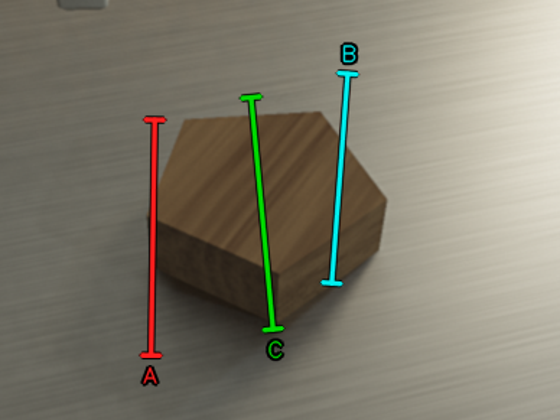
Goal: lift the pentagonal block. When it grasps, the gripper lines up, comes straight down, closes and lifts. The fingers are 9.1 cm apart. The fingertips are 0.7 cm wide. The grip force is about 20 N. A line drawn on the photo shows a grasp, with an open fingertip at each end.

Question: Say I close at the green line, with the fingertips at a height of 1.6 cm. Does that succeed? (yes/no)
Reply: yes
